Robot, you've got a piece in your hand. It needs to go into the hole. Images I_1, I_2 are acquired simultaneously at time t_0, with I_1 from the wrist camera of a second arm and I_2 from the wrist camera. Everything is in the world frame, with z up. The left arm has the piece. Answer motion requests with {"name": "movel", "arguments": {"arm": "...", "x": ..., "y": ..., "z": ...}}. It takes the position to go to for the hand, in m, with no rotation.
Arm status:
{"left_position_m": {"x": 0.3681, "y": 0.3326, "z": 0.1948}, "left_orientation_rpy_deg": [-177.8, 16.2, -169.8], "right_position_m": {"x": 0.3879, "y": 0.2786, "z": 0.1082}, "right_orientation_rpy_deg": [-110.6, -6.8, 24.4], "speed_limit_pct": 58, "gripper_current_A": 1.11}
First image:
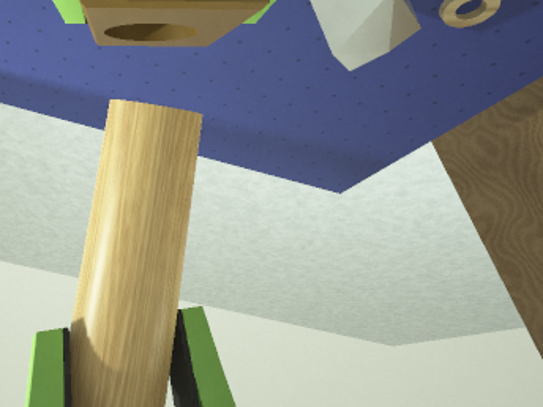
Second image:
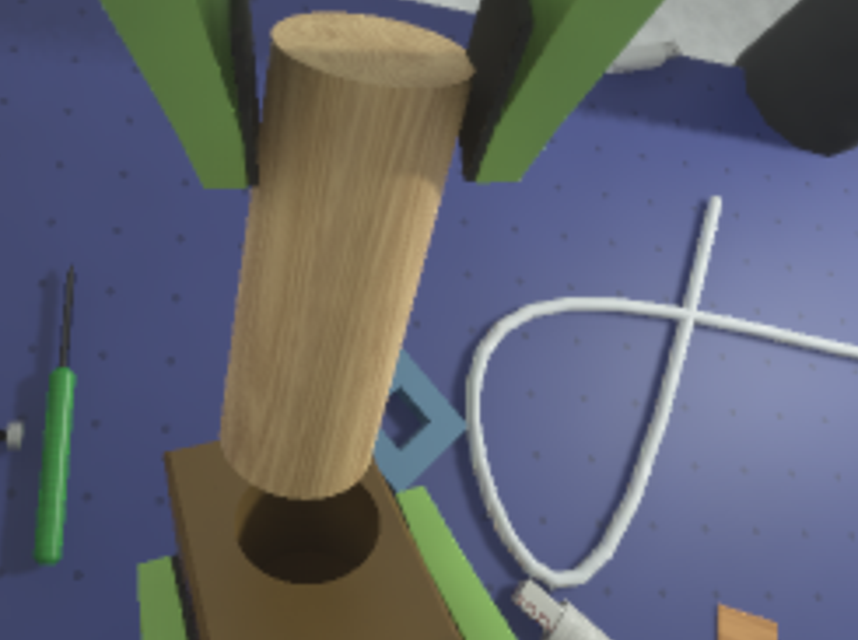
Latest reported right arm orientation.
[-110.6, -6.8, 24.4]
